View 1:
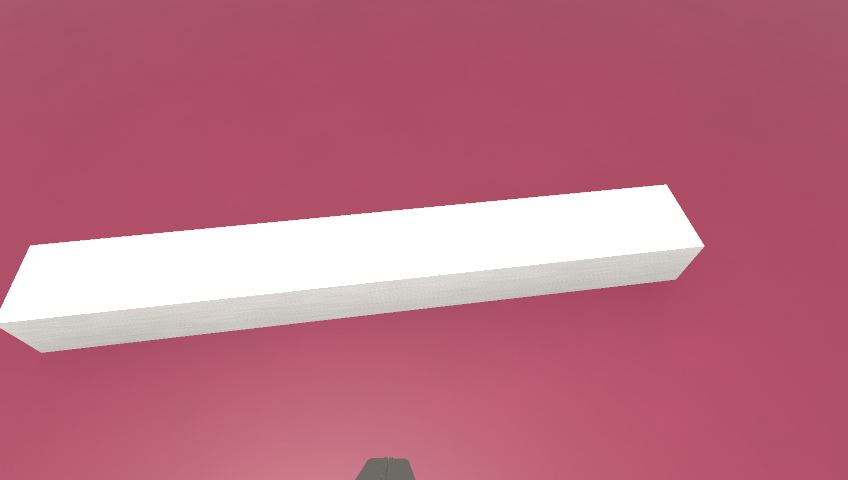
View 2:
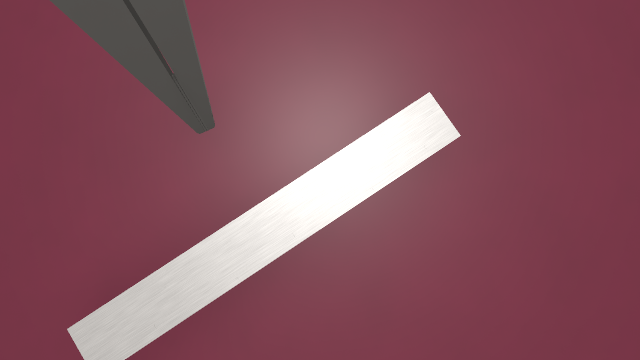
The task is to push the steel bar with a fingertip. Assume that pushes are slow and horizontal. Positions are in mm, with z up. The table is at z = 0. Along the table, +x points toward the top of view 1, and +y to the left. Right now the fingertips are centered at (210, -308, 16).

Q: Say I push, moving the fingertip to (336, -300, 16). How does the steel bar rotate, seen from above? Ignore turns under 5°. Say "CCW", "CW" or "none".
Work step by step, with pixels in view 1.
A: The push goes from (388, 464) to (383, 174).
In view 1, it goes mostly up.
The center of mass is at (372, 263). Projected to the push's height, it's at (372, 258).
The push's line passes right of the center of mass.
Pushing up, right of the center of mass, turns it counterclockwise.
Answer: CCW

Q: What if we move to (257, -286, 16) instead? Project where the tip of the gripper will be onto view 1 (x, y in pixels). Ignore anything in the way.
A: (334, 327)
